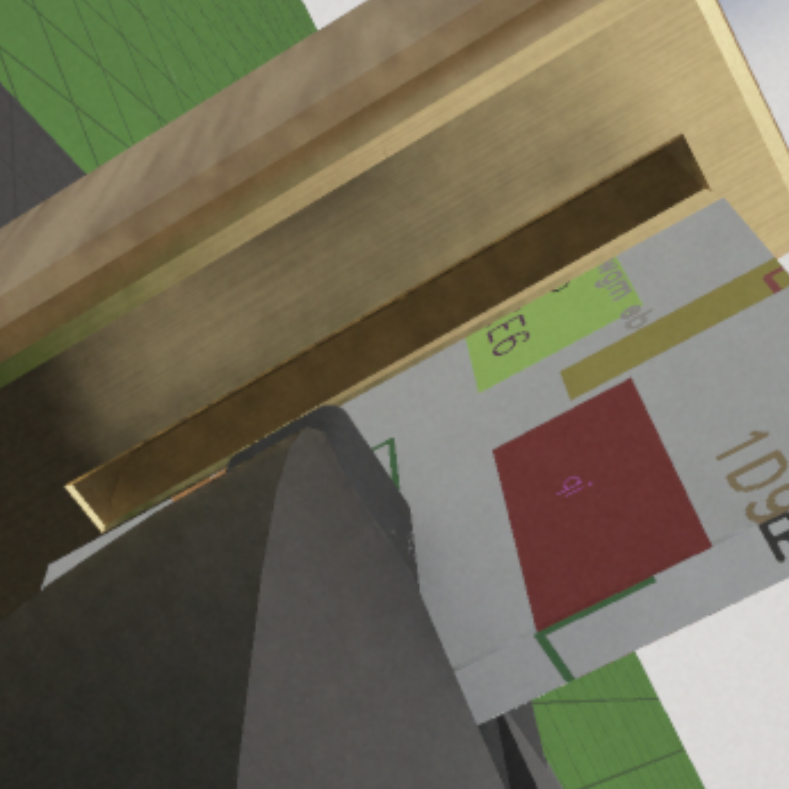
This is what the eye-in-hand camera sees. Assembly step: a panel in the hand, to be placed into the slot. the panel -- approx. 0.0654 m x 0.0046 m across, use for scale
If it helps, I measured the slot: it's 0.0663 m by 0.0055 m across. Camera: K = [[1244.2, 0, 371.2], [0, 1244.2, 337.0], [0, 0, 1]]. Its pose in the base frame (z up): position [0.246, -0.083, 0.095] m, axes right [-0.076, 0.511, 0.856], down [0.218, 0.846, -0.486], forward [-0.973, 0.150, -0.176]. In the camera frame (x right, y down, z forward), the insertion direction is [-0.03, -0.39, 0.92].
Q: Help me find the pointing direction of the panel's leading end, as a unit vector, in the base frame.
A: [-0.96, -0.26, 0.02]
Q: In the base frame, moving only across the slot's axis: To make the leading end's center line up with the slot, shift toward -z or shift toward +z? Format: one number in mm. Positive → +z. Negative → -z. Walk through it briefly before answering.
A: Move to the right ≈ 0.1 mm, along [-0.09, 0.44, 0.89]
Move away from the viewer ≈ -0.4 mm, along [-0.18, 0.88, -0.45]
z: 0.1 × 0.89 + -0.4 × -0.45 = 0.3 mm
Final answer: +0.3
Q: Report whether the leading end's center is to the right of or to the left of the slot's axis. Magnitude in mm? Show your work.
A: Leading end at (379, 411), slot at (375, 344)
Gap along the axis ≈ 13.4 mm
Pushed straight in, it lands at (374, 348)
Its miss has a component of 1.5 px to the left
Scale that way ≈ 10.63 px/mm
Offset = 1.5 / 10.63 = 0.1 mm
Final answer: 0.1 mm left
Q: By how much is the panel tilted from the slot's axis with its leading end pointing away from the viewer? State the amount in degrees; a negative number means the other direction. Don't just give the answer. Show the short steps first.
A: Leading end at (379, 411)
10 mm back along its center line: (385, 476)
If it were straight, that would be at (384, 469)
The difference has a component of 7.0 px away from the viewer
At about 11.42 px/mm, that's 7.0 / 11.42 = 0.6 mm
Its back end leans asin(0.6 / 10) = 3° that way, so its leading end points toward the viewer
Final answer: -3
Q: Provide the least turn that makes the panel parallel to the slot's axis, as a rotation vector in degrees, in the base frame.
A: [0, -1, -3]
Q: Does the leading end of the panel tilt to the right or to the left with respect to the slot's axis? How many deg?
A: 0°
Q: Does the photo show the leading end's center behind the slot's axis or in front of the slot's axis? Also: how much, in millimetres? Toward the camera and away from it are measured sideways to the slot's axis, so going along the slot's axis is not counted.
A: 0.4 mm behind
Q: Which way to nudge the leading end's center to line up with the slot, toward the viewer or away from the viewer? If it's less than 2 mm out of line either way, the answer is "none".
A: none
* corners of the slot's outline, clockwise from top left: (70, 487), (680, 139), (706, 190), (103, 527)
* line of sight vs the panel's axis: 30°
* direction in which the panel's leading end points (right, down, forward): [-0.04, -0.44, 0.90]
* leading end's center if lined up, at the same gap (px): (380, 407)
